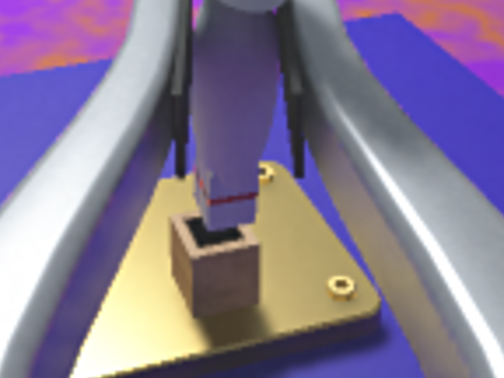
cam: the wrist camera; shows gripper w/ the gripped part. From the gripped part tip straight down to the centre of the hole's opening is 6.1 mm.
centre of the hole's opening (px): (213, 229)
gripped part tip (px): (223, 210)

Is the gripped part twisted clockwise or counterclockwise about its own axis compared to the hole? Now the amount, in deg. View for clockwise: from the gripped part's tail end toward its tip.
Unclear from this view: probably between 21 deg clockwise and 7 deg counterclockwise. I'd look again from closer, or from another side.

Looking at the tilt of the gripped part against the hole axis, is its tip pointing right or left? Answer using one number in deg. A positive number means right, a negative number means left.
-4

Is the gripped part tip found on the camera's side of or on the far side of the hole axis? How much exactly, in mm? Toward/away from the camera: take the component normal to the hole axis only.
camera's side, 4.1 mm

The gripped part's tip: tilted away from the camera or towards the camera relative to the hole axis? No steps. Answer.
away

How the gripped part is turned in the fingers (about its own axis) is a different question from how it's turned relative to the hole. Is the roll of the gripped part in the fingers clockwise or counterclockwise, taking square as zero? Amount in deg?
Can't tell exactly from this view: probably between 2 deg clockwise and 26 deg counterclockwise. I'd look again from closer, or from another side.
